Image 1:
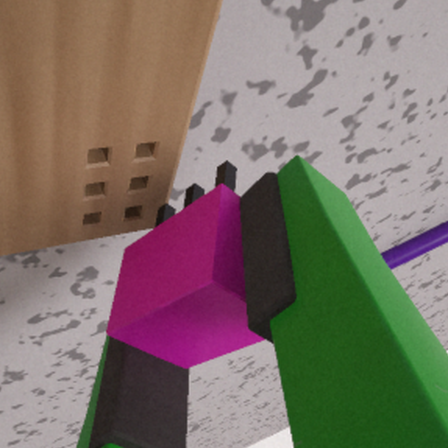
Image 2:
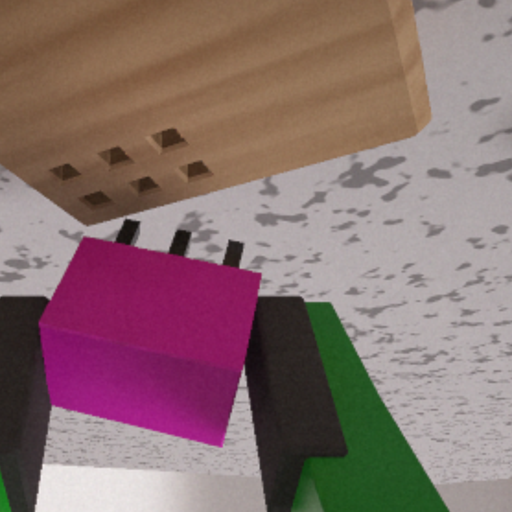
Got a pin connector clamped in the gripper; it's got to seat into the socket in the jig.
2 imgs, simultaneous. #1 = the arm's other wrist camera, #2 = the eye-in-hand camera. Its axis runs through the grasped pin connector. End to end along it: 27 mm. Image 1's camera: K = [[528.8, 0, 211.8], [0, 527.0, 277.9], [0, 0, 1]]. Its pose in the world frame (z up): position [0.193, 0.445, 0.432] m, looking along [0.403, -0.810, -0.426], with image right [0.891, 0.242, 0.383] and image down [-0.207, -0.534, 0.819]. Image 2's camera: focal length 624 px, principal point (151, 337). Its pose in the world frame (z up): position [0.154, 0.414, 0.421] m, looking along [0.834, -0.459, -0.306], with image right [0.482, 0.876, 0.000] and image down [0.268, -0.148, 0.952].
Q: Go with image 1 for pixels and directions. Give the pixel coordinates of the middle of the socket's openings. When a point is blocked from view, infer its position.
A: (117, 188)

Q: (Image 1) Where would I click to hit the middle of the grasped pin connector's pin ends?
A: (211, 200)

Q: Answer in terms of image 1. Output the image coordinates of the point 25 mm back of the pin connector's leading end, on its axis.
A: (197, 321)

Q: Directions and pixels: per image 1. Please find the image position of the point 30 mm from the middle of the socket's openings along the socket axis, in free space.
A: (179, 336)

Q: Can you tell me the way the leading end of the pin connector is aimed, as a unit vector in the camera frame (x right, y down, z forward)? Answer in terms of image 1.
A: [0.09, -0.83, 0.55]

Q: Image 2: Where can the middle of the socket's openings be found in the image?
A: (129, 173)

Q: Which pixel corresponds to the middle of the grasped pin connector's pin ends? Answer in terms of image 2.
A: (181, 256)

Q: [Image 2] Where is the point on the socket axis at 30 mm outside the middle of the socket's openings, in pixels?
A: (126, 385)

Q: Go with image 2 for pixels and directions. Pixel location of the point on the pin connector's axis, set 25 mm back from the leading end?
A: (139, 378)

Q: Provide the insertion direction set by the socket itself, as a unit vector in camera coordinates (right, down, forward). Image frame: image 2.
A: [0.00, -0.95, 0.31]

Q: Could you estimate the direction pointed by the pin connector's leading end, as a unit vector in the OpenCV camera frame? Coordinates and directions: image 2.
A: [0.25, -0.72, 0.65]

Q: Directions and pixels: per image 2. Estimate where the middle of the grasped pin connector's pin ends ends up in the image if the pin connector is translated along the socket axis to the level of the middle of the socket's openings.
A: (180, 221)

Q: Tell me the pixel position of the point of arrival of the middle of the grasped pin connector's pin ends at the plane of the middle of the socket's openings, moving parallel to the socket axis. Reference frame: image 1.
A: (199, 175)

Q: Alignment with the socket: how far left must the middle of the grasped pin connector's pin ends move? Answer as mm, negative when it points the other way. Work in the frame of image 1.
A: 14.2

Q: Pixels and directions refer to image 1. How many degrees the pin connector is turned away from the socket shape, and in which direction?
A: 29° clockwise

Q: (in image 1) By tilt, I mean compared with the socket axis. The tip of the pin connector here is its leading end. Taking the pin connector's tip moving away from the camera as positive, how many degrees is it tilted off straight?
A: 12°

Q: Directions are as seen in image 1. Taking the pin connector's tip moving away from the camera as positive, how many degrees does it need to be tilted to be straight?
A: -12°

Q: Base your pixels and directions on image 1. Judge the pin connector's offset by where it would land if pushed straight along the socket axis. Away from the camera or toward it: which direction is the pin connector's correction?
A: Toward the camera.

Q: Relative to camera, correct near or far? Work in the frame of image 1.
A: Near

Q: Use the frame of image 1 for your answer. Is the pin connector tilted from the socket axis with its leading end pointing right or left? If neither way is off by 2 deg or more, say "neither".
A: Right

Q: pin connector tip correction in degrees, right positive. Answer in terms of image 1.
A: -26
